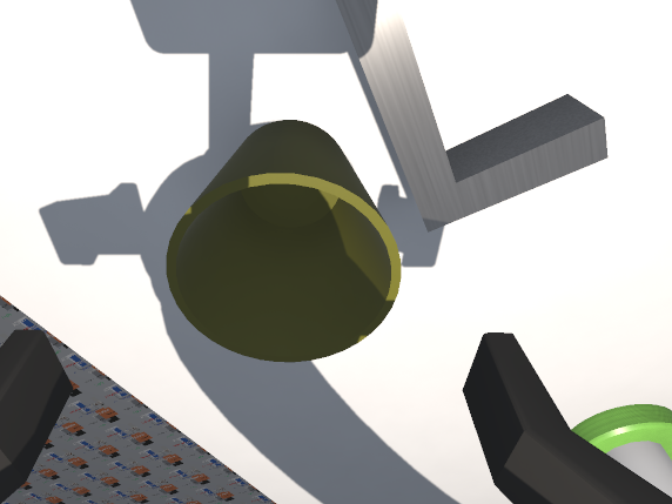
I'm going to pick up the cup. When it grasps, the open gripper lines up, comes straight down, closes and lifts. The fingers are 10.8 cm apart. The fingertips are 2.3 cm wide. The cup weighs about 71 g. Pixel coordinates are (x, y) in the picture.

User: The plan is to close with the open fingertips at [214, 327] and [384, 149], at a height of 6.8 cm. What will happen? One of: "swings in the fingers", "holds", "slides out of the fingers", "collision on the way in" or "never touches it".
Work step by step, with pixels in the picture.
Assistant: Way in: clear.
The fingers overlap it by 2.1 cm from their tips.
Width at the pads: 8.3 cm
Once gripped, the pads press on it head-on.
Weight: about 71 g
Center of mass: [288, 219], 0.3 cm horizontally from the middle of where it's gripped
The pads can hold that.
Answer: holds
